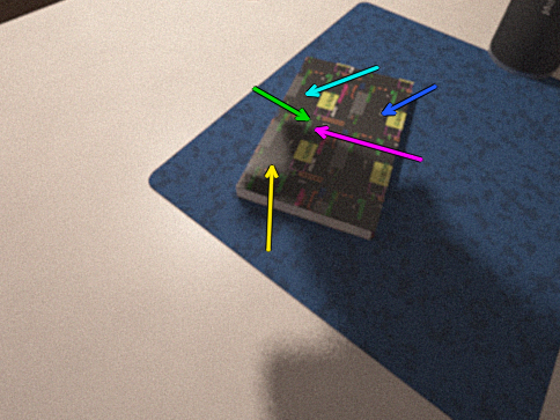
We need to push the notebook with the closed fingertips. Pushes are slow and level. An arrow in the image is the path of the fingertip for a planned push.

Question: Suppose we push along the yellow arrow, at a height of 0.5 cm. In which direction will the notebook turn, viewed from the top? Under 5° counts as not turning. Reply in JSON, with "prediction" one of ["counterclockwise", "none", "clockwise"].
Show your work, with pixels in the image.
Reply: The push goes from (268, 249) to (272, 167).
In the image, it goes mostly up.
The center of mass is at (334, 133).
The push's line passes left of the center of mass.
Pushing up, left of the center of mass, turns it clockwise.
Answer: {"prediction": "clockwise"}
